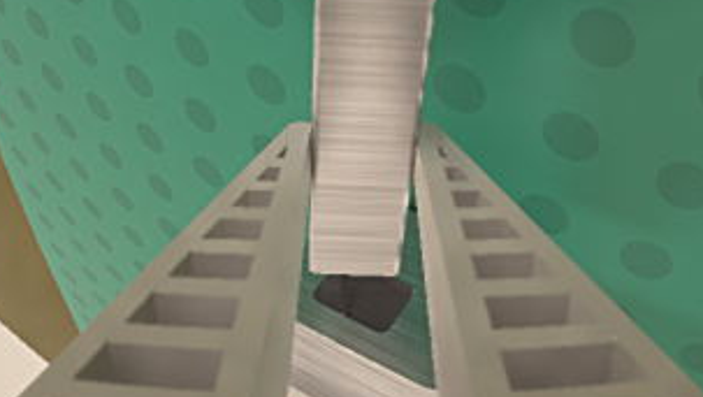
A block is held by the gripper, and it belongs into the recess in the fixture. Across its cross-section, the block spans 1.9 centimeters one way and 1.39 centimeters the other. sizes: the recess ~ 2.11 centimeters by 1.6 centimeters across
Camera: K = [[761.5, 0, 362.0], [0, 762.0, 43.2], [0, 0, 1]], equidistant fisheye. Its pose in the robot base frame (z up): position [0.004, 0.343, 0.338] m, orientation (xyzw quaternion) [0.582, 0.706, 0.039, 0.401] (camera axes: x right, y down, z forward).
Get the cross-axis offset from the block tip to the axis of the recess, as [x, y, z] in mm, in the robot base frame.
[0.0, -0.3, -4.3]
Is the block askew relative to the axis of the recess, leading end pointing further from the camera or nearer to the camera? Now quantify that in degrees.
Nearer, 2.9°
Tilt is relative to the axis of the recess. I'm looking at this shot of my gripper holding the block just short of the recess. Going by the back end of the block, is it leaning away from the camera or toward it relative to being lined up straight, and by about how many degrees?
Away from the camera, 2.9°
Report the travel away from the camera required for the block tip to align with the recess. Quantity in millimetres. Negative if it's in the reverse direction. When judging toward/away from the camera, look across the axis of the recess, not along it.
+3.8
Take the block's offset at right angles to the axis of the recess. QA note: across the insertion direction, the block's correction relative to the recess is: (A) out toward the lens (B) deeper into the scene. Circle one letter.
B
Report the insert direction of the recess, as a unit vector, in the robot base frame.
[1.00, 0.00, 0.00]
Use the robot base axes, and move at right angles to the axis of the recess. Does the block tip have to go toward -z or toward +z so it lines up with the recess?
-z
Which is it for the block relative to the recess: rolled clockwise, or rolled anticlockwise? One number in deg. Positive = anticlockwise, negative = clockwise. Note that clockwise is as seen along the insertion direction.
+31.4
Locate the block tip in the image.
(354, 249)
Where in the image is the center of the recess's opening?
(363, 293)
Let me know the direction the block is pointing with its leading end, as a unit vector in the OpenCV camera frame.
[-0.06, 0.82, 0.57]
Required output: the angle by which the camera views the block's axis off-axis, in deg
39.7°
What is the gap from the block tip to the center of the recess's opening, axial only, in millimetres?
22.8 mm
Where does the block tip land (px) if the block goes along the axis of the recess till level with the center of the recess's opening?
(355, 306)
